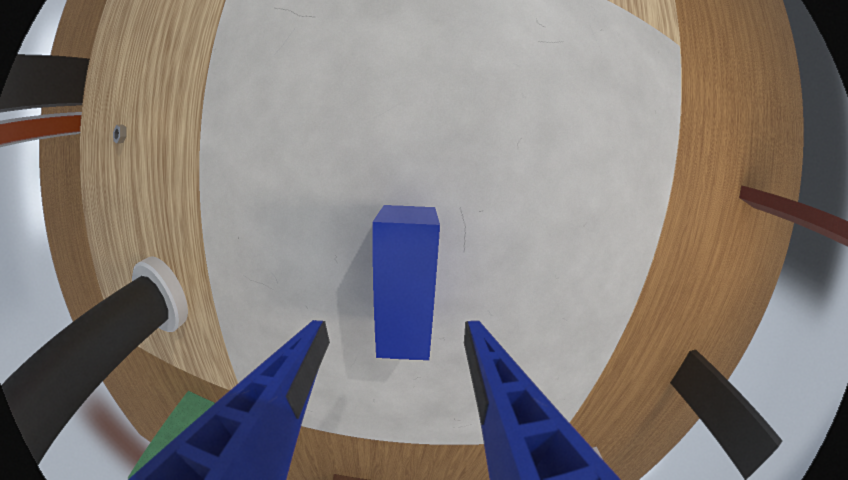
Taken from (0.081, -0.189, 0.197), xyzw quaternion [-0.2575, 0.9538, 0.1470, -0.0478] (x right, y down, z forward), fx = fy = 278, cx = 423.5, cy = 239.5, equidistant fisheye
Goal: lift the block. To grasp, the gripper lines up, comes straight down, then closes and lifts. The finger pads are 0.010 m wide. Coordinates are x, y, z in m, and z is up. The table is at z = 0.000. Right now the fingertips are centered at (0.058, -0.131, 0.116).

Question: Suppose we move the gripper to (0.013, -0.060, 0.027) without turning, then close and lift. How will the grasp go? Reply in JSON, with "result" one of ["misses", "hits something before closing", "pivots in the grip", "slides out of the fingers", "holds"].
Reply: {"result": "misses"}
